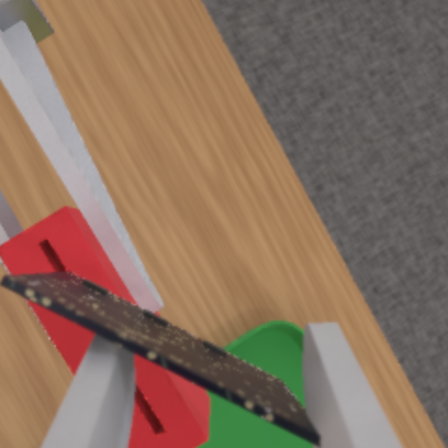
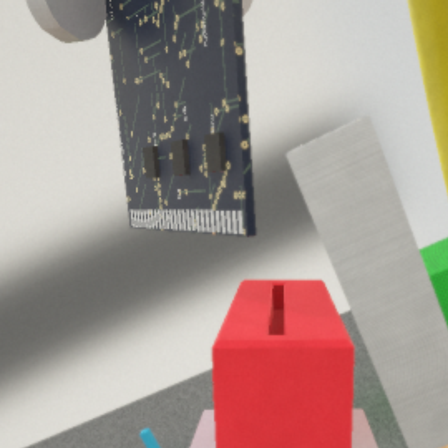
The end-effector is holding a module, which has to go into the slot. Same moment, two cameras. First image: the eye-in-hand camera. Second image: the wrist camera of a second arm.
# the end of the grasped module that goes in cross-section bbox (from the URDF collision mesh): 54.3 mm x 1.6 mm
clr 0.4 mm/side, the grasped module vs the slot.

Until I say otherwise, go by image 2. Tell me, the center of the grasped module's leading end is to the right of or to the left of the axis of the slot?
Left
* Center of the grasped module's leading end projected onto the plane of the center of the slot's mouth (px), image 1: x=178, y=323
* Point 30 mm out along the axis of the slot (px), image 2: x=275, y=131
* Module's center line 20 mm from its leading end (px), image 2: x=171, y=118
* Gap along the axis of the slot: 12.8 mm
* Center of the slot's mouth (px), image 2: x=277, y=303
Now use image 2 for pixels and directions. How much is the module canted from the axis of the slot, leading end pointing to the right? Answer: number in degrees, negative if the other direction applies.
2
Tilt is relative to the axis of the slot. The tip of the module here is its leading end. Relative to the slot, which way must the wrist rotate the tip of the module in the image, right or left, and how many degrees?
Left, 2 degrees
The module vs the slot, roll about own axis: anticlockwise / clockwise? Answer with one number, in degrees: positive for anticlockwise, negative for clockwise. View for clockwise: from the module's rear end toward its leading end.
32
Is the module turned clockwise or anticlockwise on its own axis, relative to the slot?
Anticlockwise
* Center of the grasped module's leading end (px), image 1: x=175, y=329
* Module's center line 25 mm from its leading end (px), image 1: x=173, y=340
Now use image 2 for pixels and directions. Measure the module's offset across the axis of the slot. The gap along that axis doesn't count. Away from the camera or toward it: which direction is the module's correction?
Toward the camera.
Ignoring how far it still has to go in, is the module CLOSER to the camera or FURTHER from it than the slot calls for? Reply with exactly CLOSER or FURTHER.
FURTHER
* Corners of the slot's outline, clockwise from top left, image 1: x=38, y=243, x=46, y=238, x=165, y=430, x=156, y=436
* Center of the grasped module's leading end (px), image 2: x=182, y=231
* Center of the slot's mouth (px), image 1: x=102, y=338
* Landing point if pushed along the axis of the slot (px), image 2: x=185, y=298
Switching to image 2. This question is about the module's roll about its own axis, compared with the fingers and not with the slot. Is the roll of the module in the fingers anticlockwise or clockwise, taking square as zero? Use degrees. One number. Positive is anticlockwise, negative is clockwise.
-28
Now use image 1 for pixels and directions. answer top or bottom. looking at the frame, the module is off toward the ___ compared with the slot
top
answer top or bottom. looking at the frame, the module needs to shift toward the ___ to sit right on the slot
bottom
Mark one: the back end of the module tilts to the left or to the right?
right
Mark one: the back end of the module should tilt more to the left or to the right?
left
